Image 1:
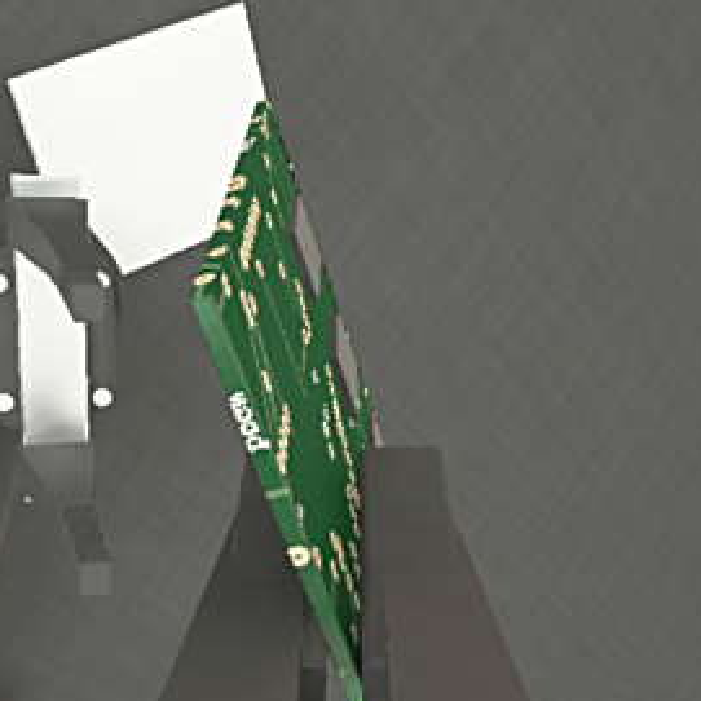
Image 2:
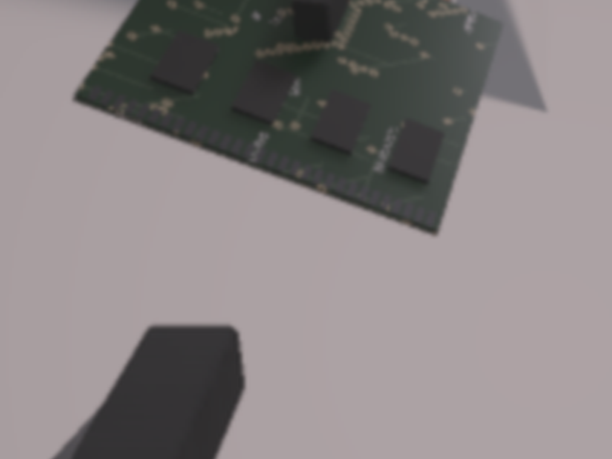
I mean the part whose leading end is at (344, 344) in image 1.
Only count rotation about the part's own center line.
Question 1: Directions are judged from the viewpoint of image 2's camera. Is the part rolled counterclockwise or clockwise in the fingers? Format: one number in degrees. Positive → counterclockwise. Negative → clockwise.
-17
